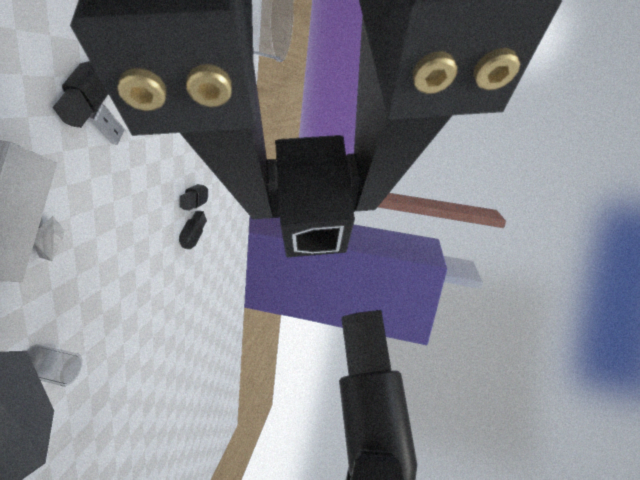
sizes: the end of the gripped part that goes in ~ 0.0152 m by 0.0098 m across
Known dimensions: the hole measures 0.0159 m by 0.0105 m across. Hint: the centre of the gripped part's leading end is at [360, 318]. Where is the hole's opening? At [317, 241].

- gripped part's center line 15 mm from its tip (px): [369, 380]
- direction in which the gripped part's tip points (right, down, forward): [-0.10, -0.91, 0.41]
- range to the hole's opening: 10.0 cm
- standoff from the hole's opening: 19 mm
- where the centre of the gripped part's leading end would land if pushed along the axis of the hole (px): [351, 250]
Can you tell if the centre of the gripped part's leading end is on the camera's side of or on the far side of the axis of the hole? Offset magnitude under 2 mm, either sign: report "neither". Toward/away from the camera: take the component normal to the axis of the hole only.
far side
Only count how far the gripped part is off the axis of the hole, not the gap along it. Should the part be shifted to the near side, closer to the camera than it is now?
Yes
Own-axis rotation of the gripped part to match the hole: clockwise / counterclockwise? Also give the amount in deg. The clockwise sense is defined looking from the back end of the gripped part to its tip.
5.7° clockwise
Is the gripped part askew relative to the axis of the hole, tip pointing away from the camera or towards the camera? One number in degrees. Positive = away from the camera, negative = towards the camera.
3.6
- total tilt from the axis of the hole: 3.7°
